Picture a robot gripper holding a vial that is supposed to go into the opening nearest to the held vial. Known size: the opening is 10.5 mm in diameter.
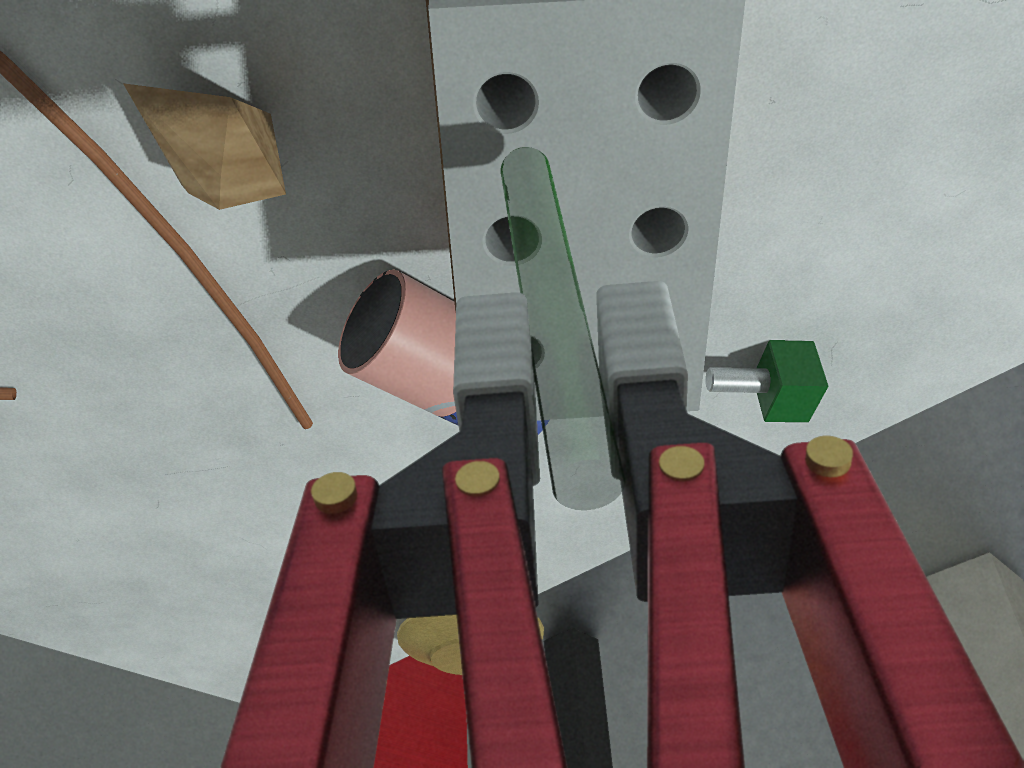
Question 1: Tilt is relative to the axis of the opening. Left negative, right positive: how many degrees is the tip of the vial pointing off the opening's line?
-2°

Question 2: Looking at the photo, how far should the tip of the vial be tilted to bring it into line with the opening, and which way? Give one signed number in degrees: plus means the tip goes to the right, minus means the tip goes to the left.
2°

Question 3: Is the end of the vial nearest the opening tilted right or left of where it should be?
left

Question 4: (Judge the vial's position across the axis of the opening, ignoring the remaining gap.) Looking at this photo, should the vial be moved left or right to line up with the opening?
It should be moved left.

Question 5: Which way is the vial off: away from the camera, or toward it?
away

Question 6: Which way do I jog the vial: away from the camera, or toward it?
toward

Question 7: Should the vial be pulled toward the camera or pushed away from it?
pulled
